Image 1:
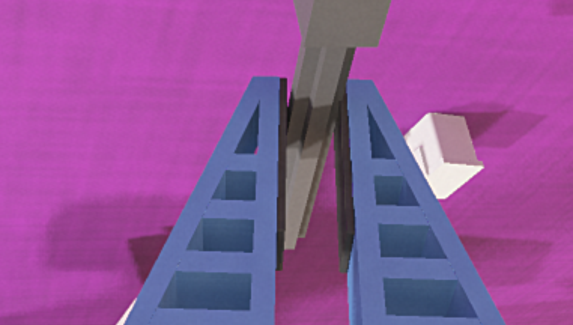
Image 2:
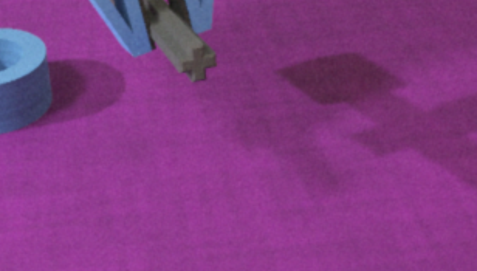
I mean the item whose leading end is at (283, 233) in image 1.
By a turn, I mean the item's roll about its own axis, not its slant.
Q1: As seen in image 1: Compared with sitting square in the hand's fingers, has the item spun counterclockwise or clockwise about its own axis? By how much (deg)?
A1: 9 degrees counterclockwise
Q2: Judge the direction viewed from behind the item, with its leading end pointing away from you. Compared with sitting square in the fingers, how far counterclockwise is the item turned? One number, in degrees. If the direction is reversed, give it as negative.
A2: +9
